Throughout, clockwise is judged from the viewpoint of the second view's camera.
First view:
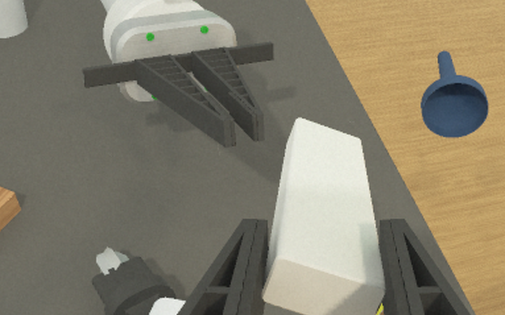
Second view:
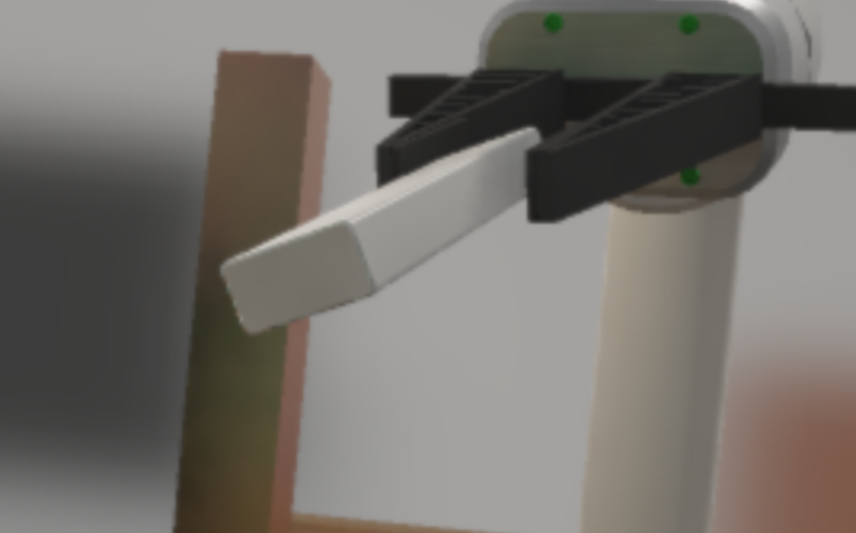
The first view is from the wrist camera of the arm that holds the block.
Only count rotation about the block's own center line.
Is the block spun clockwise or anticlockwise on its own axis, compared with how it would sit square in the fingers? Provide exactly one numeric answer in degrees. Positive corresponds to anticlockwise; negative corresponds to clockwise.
20
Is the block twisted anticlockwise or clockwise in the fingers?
Anticlockwise
